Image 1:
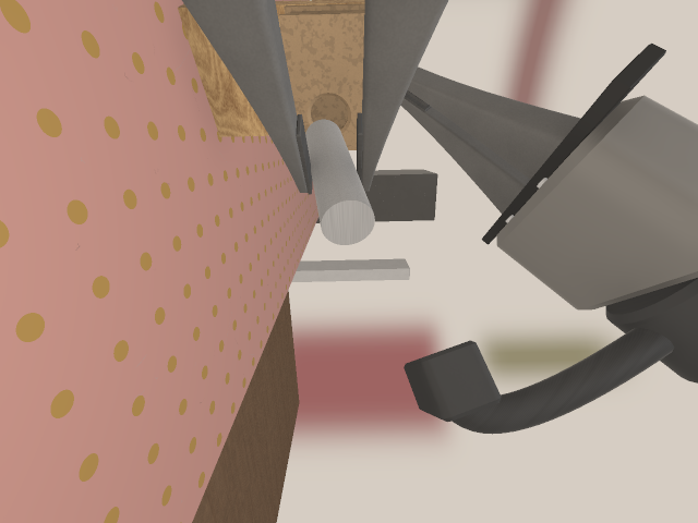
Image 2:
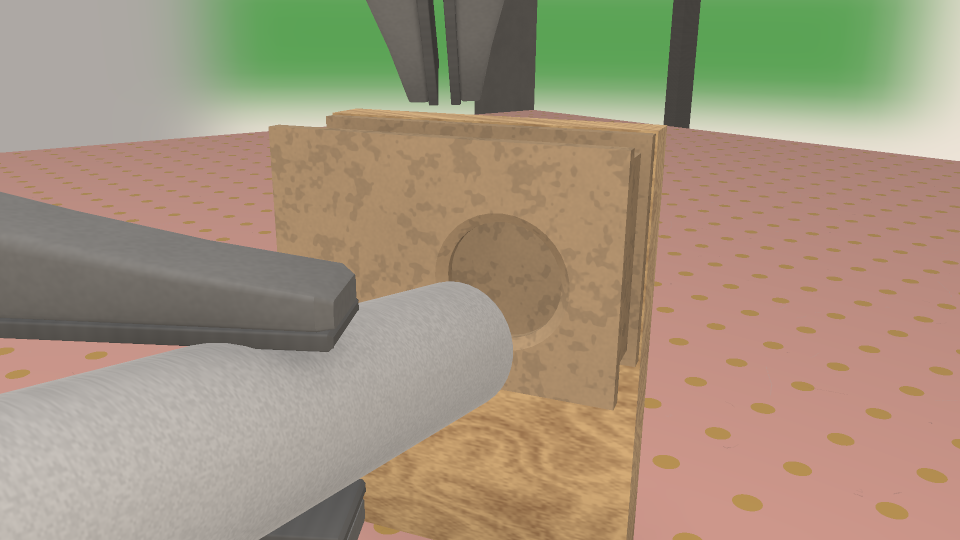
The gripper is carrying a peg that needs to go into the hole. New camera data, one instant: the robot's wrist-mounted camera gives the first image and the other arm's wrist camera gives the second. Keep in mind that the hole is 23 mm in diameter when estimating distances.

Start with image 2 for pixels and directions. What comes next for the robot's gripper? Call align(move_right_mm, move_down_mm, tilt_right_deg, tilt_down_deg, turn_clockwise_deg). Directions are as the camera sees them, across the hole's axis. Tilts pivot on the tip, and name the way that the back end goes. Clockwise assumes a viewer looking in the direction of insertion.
align(-1.5, -2.6, 5, 9, 0)
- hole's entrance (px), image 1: (329, 116)
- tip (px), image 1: (323, 138)
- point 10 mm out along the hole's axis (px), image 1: (328, 123)
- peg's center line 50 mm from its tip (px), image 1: (336, 181)
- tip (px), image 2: (453, 345)
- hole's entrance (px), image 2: (500, 283)
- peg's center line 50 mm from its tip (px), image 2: (225, 440)
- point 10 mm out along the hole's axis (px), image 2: (480, 299)
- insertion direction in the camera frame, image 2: [0.37, -0.27, 0.89]
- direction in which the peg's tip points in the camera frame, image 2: [0.44, -0.11, 0.89]
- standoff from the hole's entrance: 25 mm
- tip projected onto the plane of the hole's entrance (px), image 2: (507, 297)
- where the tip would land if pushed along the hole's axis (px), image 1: (325, 118)

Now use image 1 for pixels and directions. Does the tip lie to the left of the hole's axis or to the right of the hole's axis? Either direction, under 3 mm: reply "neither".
neither

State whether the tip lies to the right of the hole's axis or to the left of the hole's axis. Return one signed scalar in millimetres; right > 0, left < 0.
-2
